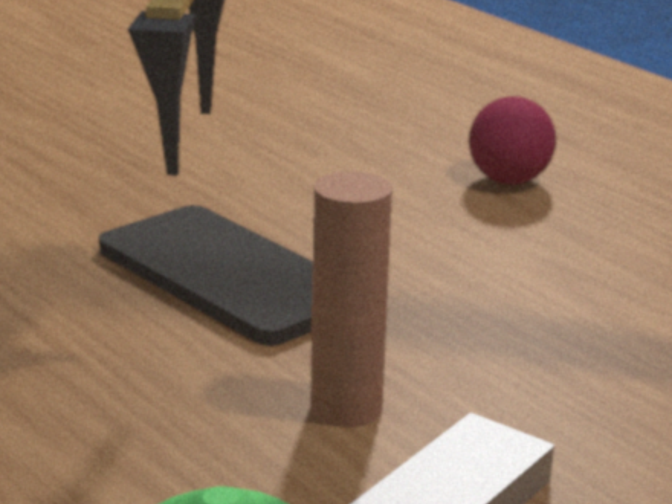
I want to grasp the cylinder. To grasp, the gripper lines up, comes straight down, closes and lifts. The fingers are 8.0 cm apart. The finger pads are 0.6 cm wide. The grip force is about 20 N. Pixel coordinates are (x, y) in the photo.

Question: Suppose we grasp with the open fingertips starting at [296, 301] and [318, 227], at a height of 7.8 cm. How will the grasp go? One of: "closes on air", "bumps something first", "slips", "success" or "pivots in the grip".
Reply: slips
